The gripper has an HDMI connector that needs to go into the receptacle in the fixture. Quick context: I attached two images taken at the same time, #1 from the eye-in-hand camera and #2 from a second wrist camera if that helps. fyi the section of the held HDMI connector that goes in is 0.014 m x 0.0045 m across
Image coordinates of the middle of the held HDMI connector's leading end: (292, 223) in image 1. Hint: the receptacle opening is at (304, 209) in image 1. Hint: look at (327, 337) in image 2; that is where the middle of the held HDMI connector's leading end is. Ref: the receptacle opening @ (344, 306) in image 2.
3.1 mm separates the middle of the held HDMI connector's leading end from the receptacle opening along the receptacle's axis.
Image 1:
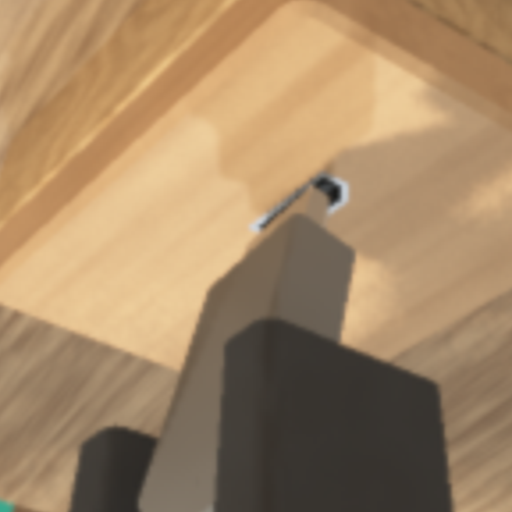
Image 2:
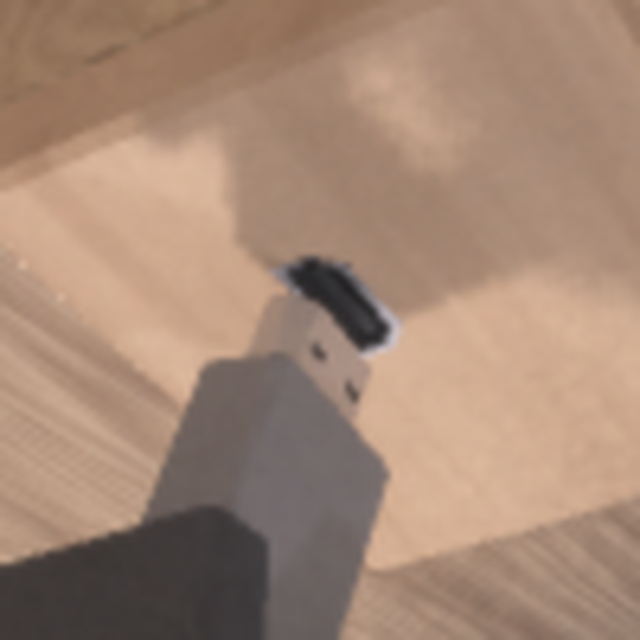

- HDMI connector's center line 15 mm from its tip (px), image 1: (271, 305)
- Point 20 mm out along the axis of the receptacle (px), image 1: (300, 344)
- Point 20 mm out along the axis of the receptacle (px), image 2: (344, 487)
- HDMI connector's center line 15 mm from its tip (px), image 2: (280, 472)
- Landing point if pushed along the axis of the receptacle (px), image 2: (327, 311)
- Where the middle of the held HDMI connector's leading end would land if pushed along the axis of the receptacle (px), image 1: (293, 204)
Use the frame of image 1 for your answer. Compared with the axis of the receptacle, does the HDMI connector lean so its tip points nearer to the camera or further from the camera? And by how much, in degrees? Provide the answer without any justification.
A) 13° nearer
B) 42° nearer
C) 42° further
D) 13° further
D
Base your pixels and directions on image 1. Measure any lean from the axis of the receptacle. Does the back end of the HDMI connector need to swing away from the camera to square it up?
Yes
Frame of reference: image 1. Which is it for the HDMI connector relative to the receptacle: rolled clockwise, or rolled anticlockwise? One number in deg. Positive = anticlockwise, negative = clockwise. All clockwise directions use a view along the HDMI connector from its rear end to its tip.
1
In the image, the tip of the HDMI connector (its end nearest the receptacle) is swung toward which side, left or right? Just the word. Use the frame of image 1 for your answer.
right
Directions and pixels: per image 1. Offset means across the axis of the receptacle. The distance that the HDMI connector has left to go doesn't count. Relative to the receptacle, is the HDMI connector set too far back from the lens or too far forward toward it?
Too far forward toward the lens, 1.1 mm.
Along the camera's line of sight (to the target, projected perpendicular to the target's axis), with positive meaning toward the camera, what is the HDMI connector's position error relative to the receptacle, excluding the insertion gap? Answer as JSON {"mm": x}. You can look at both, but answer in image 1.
{"mm": 1.1}
